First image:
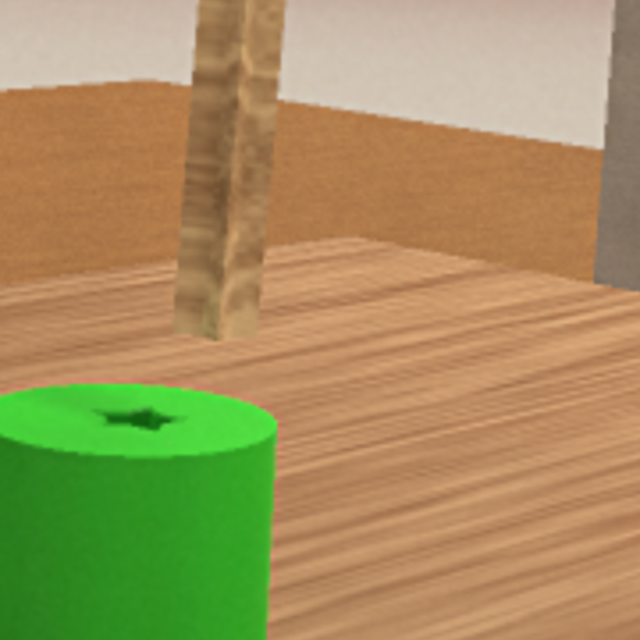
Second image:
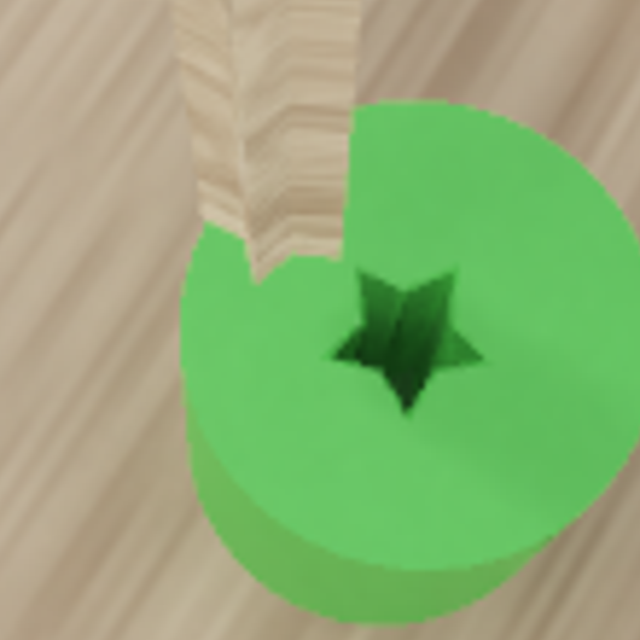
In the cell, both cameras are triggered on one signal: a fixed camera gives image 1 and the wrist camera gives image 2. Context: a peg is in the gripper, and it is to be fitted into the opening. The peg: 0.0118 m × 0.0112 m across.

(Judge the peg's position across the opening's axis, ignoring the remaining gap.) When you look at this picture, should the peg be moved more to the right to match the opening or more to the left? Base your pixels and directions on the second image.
right
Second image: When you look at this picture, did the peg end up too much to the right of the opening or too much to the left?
left
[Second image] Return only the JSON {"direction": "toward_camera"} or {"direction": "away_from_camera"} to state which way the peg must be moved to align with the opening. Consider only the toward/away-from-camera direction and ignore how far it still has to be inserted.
{"direction": "toward_camera"}
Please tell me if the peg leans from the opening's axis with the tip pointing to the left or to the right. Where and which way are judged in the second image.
Right
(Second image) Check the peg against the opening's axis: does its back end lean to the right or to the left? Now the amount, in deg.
1.8 degrees left
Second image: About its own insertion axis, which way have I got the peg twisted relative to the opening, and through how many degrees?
Clockwise, through 17.1 degrees.
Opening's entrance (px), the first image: x=136, y=418
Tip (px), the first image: x=213, y=332
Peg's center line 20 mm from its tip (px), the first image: x=224, y=189
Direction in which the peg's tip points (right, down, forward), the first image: [-0.08, 0.97, 0.22]
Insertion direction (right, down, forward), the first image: [-0.04, 0.97, 0.23]
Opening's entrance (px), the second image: x=407, y=333
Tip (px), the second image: x=278, y=216
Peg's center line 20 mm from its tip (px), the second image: x=276, y=136
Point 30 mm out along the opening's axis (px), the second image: x=444, y=232
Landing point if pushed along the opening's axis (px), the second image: x=273, y=266
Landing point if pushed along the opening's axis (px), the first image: x=208, y=435
